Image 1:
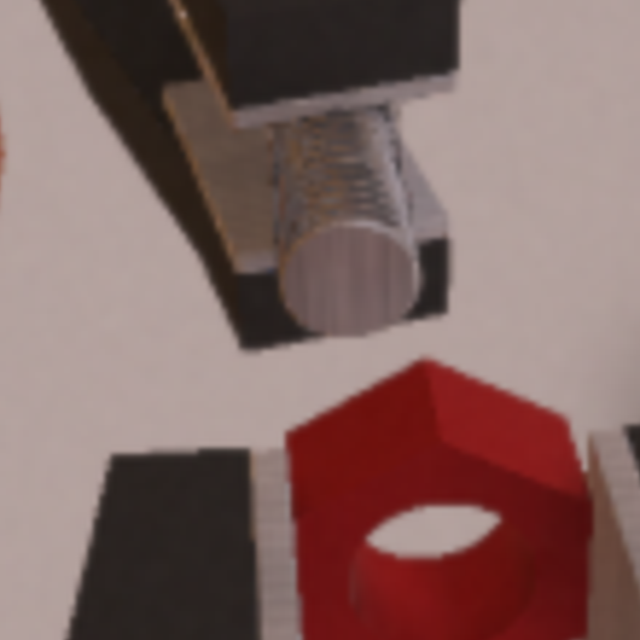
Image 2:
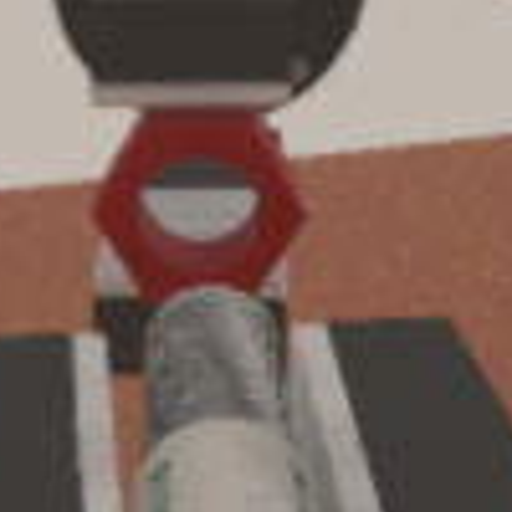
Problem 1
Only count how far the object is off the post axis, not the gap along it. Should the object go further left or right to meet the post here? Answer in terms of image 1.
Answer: left
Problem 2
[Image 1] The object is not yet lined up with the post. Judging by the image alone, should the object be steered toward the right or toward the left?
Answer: Toward the left
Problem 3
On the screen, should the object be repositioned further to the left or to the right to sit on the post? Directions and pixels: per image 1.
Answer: It should be repositioned further to the left.
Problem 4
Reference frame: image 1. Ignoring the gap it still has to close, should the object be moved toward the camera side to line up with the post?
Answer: Yes
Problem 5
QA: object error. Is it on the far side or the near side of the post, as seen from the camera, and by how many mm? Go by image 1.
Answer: Far side, 1 mm
